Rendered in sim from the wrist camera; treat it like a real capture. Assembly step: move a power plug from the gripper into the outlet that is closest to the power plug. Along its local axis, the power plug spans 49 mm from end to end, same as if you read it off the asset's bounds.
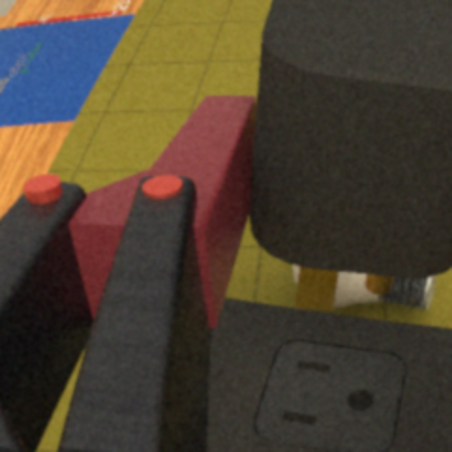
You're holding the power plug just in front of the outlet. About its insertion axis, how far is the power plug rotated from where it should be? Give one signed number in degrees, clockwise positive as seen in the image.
-10°
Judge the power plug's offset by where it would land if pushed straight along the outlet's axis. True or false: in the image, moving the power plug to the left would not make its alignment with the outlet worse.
True
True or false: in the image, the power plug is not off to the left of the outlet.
True
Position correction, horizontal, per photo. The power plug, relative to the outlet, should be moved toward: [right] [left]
Left
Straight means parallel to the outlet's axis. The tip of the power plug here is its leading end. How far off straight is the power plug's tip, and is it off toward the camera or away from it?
3°, toward the camera
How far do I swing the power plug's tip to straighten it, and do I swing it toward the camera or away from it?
3°, away from the camera
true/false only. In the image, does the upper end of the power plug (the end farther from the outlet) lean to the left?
false
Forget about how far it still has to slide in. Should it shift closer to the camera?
Yes
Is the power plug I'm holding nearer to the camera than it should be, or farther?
It's farther than it should be.
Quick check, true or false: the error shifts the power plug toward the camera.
False
